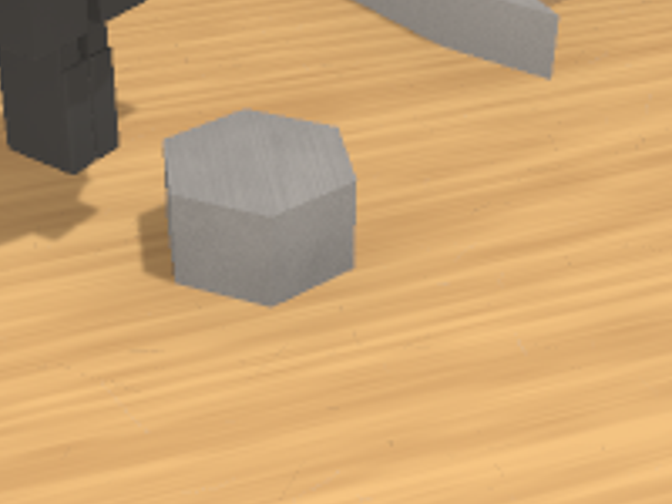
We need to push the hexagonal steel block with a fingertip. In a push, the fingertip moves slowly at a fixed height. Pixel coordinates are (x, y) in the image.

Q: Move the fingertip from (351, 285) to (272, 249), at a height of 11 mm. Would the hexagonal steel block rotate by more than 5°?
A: Yes
